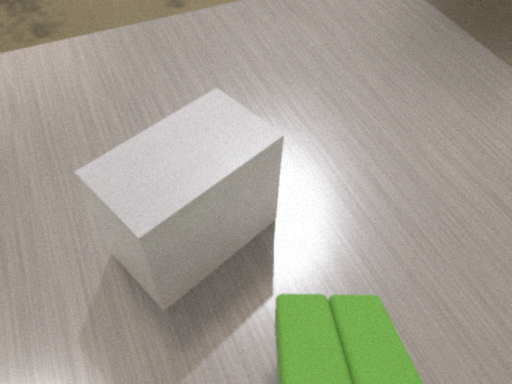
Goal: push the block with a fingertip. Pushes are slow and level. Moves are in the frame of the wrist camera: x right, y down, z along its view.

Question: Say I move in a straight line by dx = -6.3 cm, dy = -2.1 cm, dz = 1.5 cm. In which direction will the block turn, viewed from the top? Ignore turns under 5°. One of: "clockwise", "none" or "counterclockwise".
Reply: clockwise
